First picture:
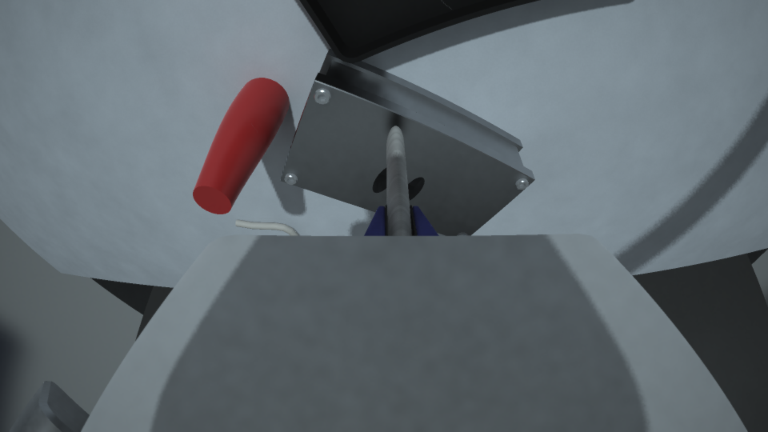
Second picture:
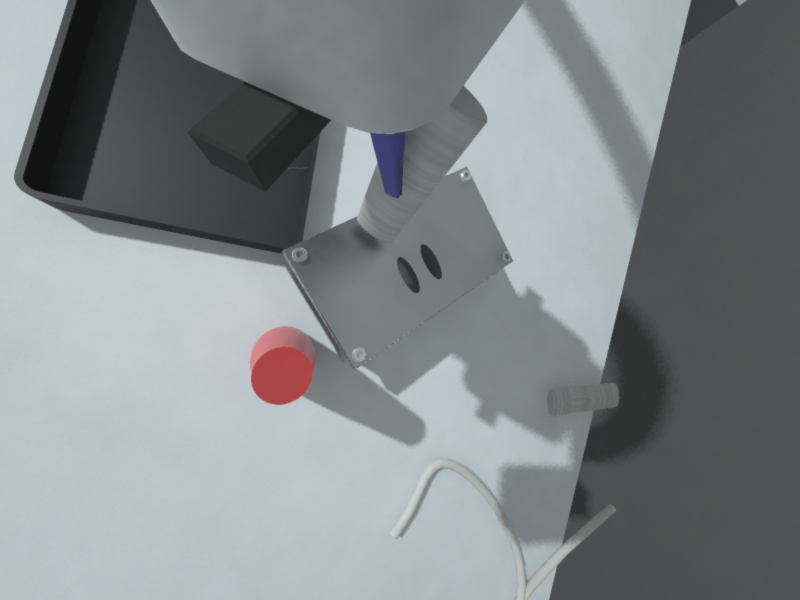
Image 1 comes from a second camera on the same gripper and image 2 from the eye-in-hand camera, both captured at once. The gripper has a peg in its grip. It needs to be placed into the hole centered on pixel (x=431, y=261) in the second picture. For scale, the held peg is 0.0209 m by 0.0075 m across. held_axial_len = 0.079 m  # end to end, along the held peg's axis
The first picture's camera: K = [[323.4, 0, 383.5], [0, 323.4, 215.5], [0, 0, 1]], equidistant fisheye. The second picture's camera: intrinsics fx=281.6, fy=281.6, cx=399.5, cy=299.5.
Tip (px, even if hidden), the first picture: x=395, y=146
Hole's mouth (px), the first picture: x=411, y=190
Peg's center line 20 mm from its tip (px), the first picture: x=396, y=175
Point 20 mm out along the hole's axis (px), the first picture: x=412, y=220
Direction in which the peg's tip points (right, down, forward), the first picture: [0.00, -0.72, 0.70]
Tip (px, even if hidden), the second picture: x=374, y=229
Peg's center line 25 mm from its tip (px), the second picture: x=388, y=205
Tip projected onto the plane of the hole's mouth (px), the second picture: x=370, y=234
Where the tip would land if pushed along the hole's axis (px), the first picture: x=395, y=135
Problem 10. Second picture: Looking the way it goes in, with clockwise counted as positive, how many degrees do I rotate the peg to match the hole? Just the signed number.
+26
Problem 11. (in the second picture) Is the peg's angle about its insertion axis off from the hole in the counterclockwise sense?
Yes.
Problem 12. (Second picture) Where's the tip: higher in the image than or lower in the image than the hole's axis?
Higher
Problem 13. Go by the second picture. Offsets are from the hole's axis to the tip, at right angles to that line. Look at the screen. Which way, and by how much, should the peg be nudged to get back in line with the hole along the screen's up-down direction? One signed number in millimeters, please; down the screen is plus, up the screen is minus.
+11.4 mm
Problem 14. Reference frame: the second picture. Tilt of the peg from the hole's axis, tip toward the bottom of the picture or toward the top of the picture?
Down
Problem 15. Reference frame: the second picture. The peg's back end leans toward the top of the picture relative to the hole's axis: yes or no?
Yes
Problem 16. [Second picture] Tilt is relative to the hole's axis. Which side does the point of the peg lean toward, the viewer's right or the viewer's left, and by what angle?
The viewer's right, 4°
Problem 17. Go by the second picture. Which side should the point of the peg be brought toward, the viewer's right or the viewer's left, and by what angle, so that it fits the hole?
The viewer's left, 4°
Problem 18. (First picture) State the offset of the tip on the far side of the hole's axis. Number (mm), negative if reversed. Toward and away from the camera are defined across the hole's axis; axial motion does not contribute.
-36.0
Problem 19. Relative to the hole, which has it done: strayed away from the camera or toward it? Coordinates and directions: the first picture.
toward
